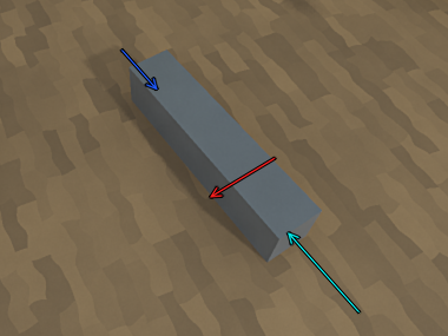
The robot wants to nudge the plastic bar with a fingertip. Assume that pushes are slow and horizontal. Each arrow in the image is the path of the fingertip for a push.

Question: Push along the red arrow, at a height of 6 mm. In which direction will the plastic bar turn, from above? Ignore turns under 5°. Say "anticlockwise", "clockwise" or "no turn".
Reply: clockwise
